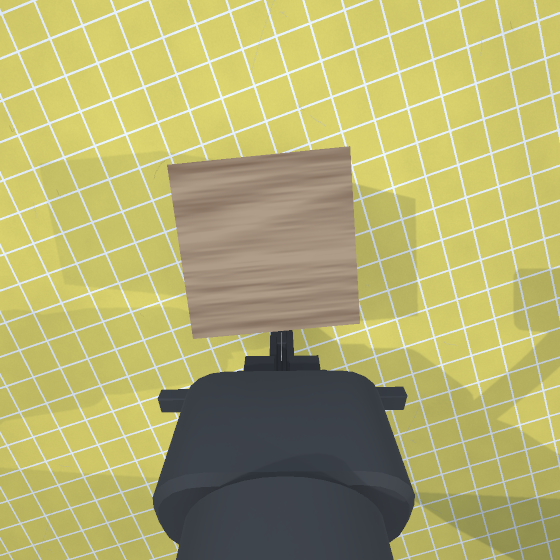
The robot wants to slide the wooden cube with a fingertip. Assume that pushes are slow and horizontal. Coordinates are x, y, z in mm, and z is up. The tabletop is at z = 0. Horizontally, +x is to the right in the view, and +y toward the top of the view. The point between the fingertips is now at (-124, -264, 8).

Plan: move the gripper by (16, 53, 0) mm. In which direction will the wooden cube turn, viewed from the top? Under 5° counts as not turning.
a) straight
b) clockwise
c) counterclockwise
c

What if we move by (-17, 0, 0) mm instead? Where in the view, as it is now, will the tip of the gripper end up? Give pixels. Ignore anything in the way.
(251, 334)
